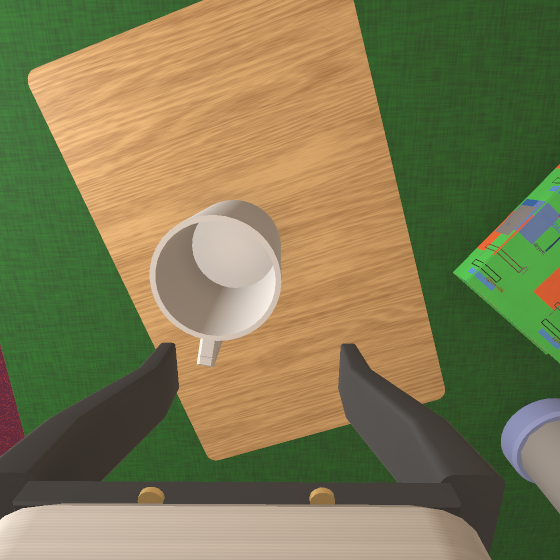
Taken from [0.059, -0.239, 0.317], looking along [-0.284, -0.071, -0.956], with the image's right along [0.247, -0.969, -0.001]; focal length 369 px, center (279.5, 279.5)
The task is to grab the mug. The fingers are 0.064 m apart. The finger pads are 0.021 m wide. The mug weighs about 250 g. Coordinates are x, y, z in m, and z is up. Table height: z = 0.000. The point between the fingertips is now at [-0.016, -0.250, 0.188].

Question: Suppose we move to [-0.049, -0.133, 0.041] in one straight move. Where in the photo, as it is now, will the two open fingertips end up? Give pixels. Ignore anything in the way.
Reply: [72, 271] and [155, 272]

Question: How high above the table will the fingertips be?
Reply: 0.041 m

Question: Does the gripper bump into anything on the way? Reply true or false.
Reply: true

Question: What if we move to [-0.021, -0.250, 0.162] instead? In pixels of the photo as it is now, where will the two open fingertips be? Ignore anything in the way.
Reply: [190, 346] and [327, 347]

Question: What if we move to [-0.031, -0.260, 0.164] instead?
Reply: [206, 373] and [342, 374]

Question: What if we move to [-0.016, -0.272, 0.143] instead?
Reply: [243, 331] and [367, 332]

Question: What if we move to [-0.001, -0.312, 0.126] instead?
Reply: [322, 311] and [437, 311]
